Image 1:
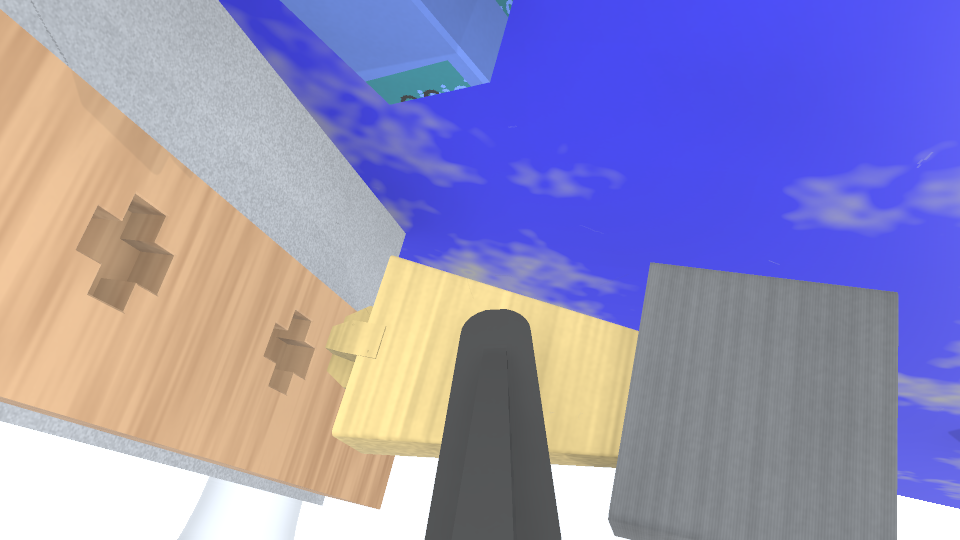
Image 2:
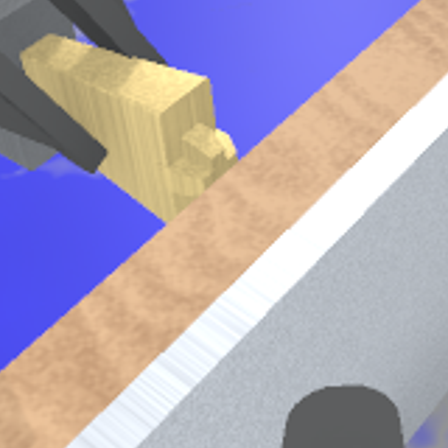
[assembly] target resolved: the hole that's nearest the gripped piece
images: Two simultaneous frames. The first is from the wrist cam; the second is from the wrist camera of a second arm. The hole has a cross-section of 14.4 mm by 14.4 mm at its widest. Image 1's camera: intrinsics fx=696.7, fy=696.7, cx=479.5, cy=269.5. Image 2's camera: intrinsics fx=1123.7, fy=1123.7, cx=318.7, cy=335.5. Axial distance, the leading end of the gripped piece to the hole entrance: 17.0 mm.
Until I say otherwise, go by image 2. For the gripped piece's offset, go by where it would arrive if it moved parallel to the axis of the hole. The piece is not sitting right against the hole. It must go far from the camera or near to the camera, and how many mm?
Far from the camera, by 8.8 mm.
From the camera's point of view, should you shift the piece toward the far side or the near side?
The far side
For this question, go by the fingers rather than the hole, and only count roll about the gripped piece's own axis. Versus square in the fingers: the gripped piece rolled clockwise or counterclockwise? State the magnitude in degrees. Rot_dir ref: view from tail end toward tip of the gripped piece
Counterclockwise, 24.5°
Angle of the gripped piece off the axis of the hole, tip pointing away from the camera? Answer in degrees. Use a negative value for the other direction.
-2.3
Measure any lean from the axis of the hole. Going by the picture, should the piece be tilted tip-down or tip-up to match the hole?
tip-up
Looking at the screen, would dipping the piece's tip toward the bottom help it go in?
No
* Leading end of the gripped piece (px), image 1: [340, 347]
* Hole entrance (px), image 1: [291, 351]
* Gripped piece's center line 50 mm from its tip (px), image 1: [663, 405]
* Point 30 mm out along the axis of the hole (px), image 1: [441, 377]
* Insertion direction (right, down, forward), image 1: [-0.93, -0.10, 0.35]
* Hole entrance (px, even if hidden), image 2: [336, 174]
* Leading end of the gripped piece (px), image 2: [221, 173]
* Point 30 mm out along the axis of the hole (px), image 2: [206, 117]
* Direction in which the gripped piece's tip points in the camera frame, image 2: [0.79, 0.46, -0.41]
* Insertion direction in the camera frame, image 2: [0.82, 0.42, -0.38]
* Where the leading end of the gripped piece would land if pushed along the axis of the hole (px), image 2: [298, 208]
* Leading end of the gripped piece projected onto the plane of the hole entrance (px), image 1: [253, 333]
